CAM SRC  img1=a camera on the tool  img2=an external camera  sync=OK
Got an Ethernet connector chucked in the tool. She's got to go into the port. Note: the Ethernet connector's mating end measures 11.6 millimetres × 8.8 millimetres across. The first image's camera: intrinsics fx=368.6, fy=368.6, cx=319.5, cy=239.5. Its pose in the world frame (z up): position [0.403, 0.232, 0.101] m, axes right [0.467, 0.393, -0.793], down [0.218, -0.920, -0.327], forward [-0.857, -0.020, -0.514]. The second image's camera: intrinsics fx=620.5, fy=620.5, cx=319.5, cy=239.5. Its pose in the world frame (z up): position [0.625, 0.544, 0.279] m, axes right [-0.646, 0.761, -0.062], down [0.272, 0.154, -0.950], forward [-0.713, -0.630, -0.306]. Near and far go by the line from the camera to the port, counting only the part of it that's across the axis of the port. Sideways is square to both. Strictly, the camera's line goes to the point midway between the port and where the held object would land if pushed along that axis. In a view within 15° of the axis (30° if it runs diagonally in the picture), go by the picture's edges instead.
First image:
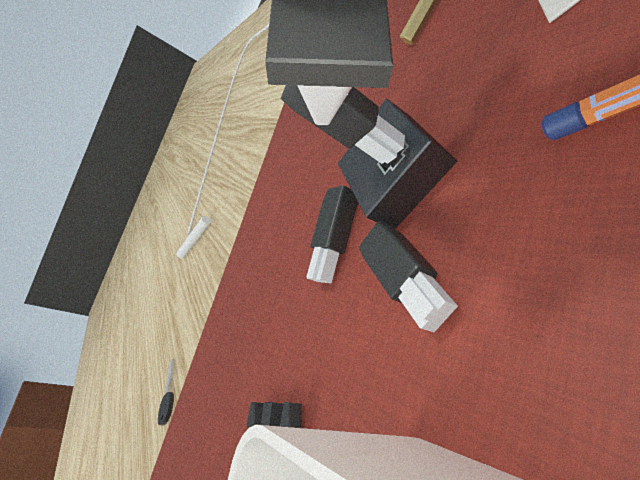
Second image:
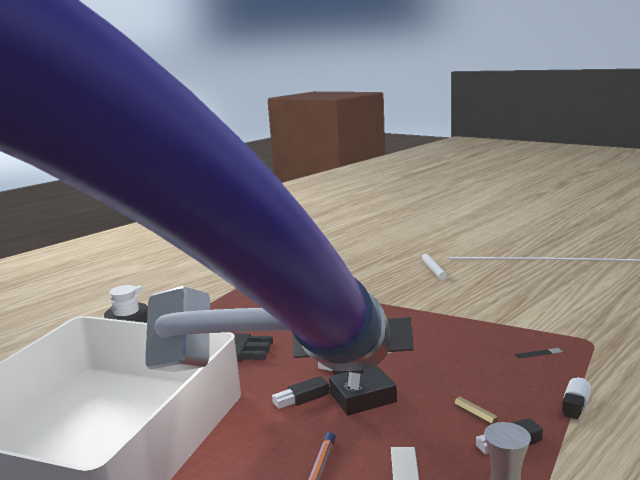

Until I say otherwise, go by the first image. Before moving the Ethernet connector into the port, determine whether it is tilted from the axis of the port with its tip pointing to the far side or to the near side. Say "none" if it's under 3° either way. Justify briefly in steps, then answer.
Tip at (393, 150)
20 mm back along its center line: (353, 120)
If it were straight, that would be at (354, 124)
The difference has a component of 3.8 px to the far side
At about 1.28 px/mm, that's 3.8 / 1.28 = 3.0 mm
Its back end leans asin(3.0 / 20) = 9° that way, so its tip points to the near side
=> Near side

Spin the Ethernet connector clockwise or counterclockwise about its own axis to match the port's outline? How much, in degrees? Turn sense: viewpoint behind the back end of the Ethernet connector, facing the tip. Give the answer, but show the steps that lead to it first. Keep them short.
Across its tip, its midline runs from (383, 157) to (404, 142)
Matched to the port, that would run from (383, 162) to (403, 138)
So it's rolled about 28° clockwise
=> 28° counterclockwise

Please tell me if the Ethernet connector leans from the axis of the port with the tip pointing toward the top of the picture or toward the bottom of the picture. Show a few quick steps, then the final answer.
Tip at (393, 150)
20 mm back along its center line: (353, 120)
If it were straight, that would be at (354, 124)
The difference has a component of 2.7 px toward the top of the picture
At about 2.92 px/mm, that's 2.7 / 2.92 = 0.9 mm
Its back end leans asin(0.9 / 20) = 3° that way, so its tip points toward the bottom of the picture
=> Down
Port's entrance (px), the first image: (392, 155)
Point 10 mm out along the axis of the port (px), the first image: (373, 143)
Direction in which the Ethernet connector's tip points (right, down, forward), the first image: [0.81, 0.43, 0.40]
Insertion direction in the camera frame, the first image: [0.79, 0.33, 0.51]
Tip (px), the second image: (354, 385)
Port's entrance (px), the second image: (353, 385)
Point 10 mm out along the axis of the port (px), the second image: (353, 374)
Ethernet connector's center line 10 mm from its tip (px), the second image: (356, 374)
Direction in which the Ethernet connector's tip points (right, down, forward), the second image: [-0.09, 0.96, 0.27]
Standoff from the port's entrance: 0.9 mm
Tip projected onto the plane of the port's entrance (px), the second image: (354, 386)
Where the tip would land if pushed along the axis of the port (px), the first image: (395, 151)

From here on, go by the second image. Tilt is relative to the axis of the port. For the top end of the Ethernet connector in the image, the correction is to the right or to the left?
left

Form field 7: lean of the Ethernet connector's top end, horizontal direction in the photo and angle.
Right, 9°

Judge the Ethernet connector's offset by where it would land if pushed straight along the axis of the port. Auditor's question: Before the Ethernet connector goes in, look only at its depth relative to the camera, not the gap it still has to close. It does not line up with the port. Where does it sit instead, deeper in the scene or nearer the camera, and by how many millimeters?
Nearer the camera, 1.6 mm
